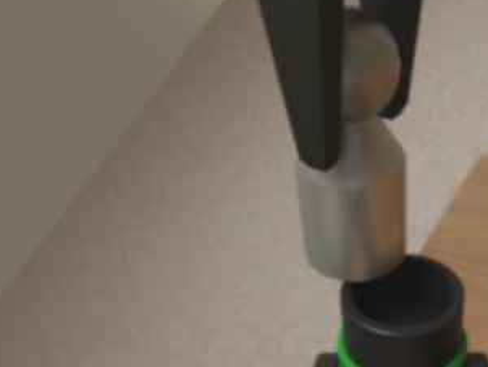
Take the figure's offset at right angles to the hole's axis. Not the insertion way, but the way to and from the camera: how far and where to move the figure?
6.8 mm closer to the camera
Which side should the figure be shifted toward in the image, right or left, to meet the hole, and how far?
Right, 9.3 mm
